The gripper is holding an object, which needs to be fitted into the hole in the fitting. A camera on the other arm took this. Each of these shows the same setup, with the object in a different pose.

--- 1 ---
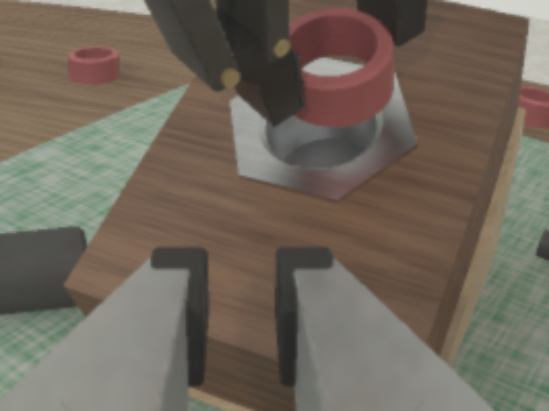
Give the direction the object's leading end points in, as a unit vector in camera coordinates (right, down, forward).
[0.18, 0.54, 0.82]

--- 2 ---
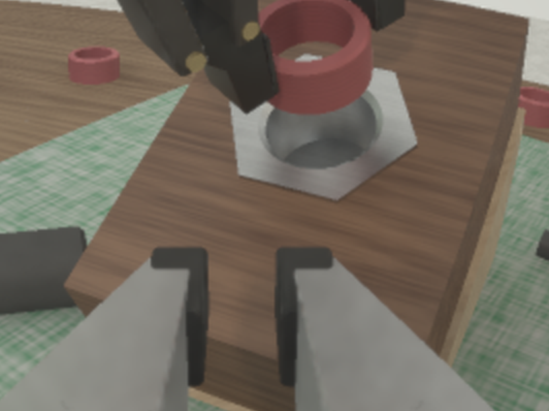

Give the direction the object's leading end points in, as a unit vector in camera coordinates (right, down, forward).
[0.17, 0.54, 0.82]

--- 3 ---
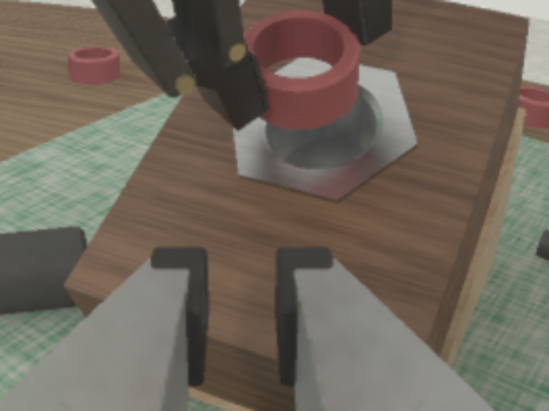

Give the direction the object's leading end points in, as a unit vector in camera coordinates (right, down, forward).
[0.09, 0.54, 0.83]

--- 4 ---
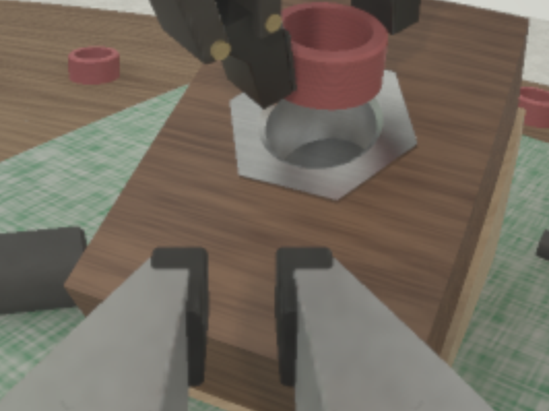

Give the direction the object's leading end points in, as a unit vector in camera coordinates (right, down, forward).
[0.00, 0.70, 0.71]

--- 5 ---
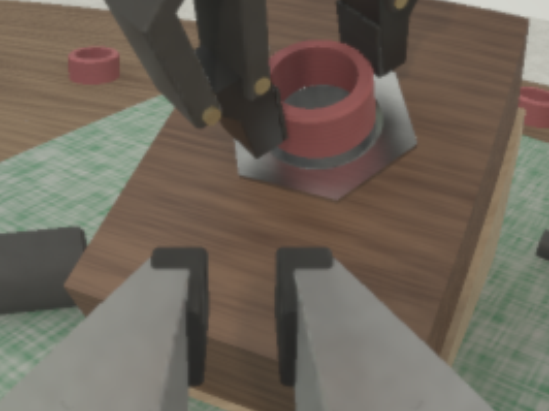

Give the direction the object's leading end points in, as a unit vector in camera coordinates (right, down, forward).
[0.18, 0.54, 0.82]

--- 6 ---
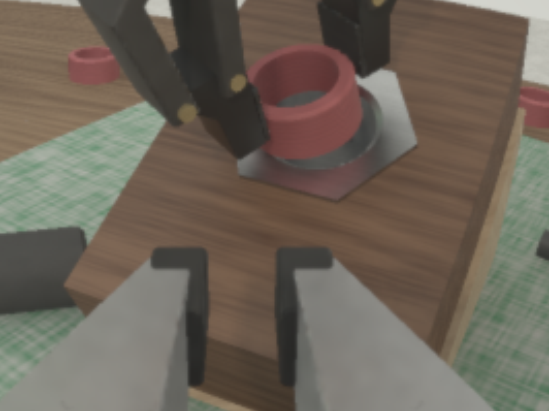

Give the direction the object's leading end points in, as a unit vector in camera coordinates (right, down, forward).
[0.25, 0.61, 0.75]
